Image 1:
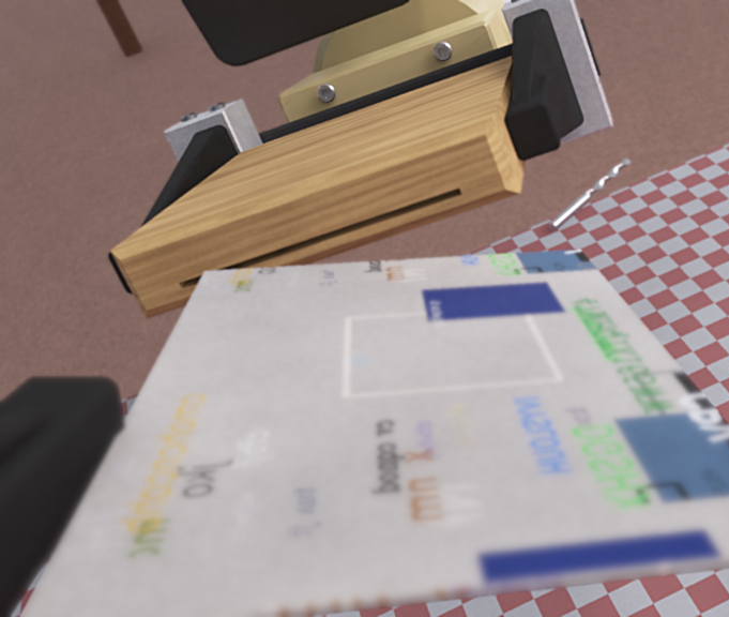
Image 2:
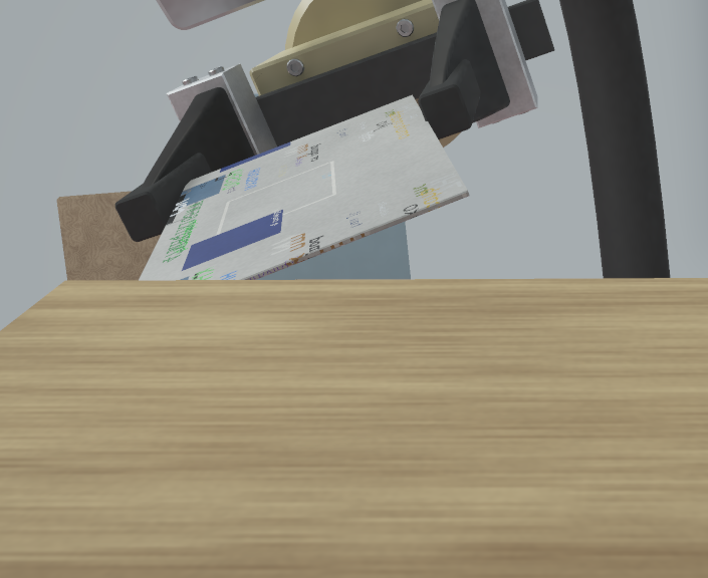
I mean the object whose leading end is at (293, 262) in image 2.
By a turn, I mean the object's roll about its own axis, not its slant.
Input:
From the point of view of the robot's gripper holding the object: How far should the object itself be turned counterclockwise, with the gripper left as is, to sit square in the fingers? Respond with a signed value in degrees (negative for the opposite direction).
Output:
-0.4
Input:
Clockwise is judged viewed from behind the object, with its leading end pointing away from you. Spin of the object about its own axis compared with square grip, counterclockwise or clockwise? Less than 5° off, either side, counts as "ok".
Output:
ok
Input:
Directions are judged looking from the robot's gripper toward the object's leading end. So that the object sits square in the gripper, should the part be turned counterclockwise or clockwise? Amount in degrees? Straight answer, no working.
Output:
0.4° clockwise
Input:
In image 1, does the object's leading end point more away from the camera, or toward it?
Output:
away
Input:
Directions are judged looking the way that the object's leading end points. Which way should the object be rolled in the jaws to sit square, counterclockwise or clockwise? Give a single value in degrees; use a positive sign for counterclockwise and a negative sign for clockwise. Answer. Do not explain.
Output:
-0.4
